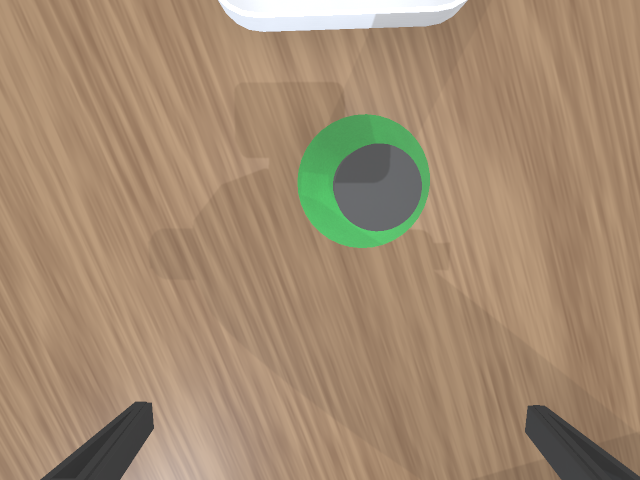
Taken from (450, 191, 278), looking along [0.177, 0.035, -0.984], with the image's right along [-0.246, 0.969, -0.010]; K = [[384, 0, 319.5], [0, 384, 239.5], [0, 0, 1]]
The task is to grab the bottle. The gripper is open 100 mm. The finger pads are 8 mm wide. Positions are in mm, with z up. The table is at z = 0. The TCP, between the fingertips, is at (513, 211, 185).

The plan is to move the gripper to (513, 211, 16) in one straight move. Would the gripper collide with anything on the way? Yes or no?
Yes

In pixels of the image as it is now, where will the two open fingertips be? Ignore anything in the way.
(258, 263) and (400, 264)

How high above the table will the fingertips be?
16 mm

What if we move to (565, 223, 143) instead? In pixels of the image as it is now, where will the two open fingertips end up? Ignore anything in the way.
(206, 468) and (454, 470)

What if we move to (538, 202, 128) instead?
(181, 377) and (416, 379)

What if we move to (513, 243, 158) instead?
(280, 386) and (574, 389)

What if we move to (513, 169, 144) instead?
(91, 319) and (359, 321)

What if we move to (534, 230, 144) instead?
(240, 407) and (500, 409)

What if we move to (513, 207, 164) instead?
(168, 371) and (479, 373)

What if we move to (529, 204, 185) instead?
(117, 459) and (480, 463)

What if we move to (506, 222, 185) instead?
(197, 403) and (572, 407)
